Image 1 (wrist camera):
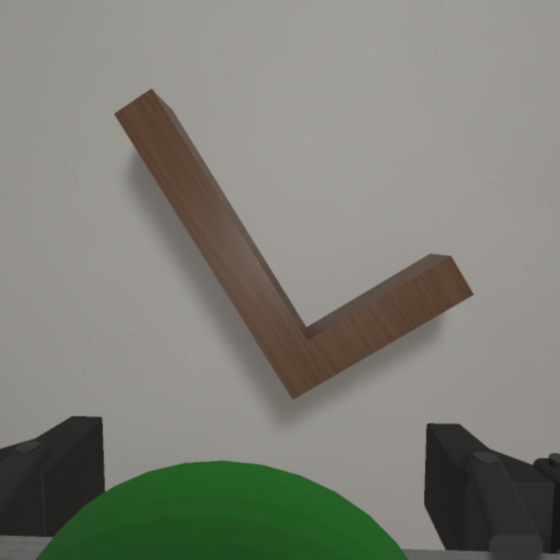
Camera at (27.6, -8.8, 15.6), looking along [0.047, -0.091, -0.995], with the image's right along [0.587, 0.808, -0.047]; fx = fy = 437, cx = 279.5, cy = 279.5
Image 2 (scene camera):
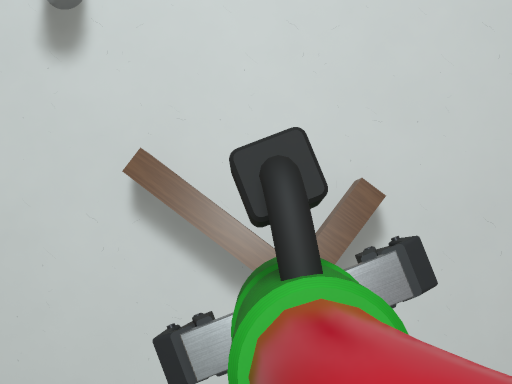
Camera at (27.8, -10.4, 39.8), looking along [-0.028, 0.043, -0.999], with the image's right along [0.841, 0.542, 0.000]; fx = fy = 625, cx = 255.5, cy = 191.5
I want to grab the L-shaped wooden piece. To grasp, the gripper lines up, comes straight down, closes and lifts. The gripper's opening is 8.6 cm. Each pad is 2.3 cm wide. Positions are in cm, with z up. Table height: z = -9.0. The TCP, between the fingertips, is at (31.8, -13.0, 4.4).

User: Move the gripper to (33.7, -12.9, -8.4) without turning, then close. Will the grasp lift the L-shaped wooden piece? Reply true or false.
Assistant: false

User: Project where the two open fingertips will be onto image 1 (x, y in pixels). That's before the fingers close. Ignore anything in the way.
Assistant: (227, 369) and (380, 372)

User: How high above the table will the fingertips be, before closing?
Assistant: 0.6 cm

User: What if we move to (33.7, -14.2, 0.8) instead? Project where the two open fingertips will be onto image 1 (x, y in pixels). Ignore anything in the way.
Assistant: (156, 467) and (398, 474)

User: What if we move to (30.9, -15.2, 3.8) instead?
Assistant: (37, 463) and (336, 470)

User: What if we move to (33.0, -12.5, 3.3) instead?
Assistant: (159, 462) and (454, 469)

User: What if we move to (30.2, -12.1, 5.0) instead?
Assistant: (83, 399) and (425, 405)

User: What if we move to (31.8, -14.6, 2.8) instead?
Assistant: (87, 459) and (365, 466)

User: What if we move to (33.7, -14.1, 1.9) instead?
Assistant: (147, 483) and (408, 490)

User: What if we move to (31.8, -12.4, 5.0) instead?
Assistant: (112, 455) and (452, 463)

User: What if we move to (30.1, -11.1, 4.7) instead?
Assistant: (117, 371) and (454, 376)
